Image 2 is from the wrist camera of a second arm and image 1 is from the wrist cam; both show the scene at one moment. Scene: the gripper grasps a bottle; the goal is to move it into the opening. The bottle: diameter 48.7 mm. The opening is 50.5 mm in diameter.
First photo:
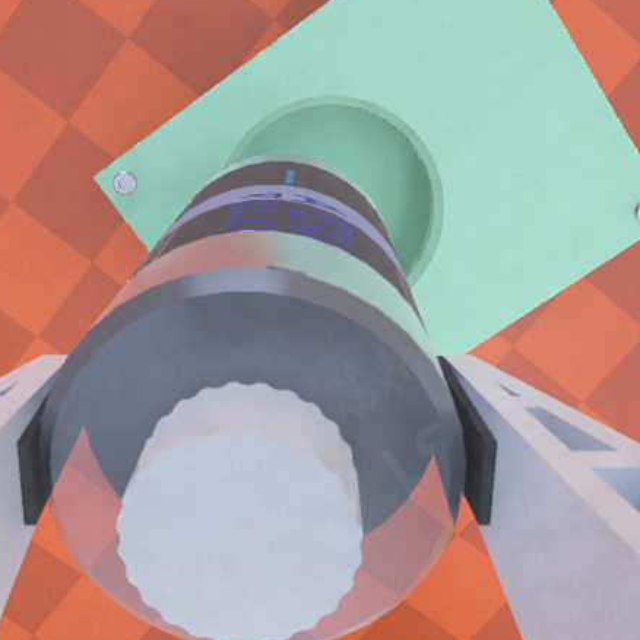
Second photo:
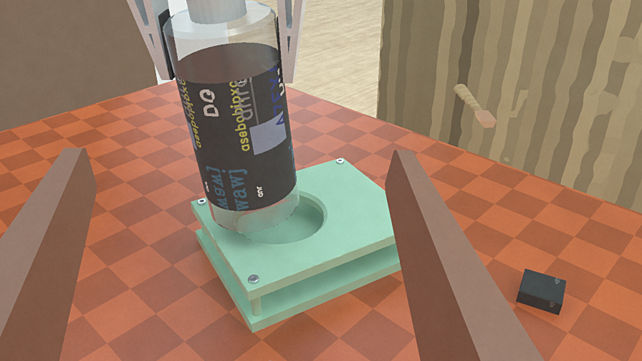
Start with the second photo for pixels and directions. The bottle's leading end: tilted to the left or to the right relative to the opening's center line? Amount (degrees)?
right, 4 deg
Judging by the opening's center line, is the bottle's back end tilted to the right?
no
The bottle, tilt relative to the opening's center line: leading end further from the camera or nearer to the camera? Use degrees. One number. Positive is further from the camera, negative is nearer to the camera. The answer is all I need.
3
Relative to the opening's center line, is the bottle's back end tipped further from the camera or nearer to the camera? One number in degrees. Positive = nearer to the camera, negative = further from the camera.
3
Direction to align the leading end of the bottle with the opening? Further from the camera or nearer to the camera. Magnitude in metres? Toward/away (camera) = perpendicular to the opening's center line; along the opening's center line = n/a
further, 0.0062 m
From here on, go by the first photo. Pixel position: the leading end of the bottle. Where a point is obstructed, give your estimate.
[281, 260]
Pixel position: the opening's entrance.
[329, 213]
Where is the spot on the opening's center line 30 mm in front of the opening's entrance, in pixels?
[341, 232]
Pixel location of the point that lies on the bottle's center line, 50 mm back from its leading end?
[271, 330]
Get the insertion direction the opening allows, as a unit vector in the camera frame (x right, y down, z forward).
[0.00, -0.25, 0.97]
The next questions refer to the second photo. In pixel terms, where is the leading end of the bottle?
[255, 205]
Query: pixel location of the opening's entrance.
[280, 214]
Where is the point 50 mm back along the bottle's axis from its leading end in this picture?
[240, 125]
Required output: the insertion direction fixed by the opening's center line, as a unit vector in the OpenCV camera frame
[0.01, 0.85, 0.52]
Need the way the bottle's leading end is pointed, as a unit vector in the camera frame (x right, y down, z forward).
[0.08, 0.82, 0.57]
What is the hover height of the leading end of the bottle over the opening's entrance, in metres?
0.0116 m
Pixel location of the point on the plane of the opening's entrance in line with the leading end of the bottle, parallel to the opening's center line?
[257, 222]
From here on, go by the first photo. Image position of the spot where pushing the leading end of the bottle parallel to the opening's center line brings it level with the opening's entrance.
[280, 251]
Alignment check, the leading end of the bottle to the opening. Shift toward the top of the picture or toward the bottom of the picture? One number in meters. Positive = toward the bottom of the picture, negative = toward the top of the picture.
-0.0091
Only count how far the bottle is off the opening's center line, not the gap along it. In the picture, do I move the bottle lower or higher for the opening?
Move it higher in the picture.
